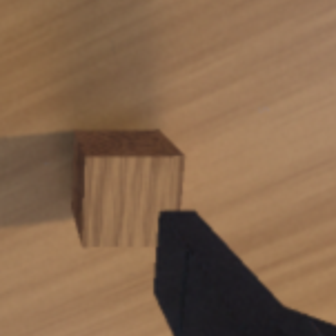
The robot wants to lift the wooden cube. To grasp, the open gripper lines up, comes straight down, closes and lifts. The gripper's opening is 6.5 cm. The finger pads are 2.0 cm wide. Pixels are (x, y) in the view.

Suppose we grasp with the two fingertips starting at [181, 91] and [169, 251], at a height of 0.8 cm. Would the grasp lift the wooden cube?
Yes
